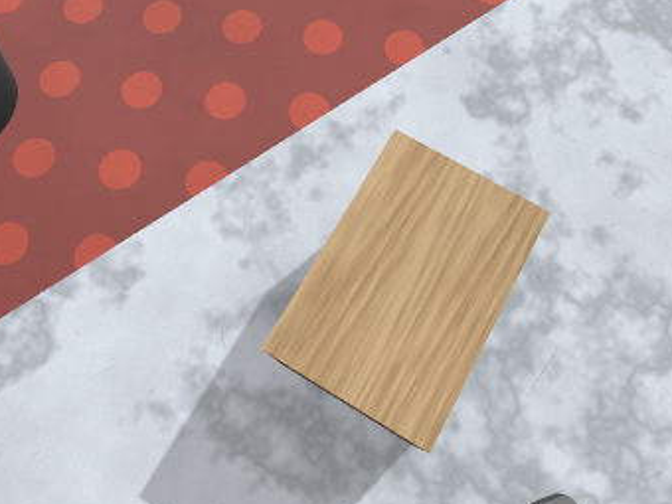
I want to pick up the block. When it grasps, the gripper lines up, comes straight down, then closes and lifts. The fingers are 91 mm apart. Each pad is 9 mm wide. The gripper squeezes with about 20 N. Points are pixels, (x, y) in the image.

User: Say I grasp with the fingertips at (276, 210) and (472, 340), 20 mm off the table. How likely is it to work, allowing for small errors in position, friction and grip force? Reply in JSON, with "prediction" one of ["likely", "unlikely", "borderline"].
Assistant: {"prediction": "borderline"}
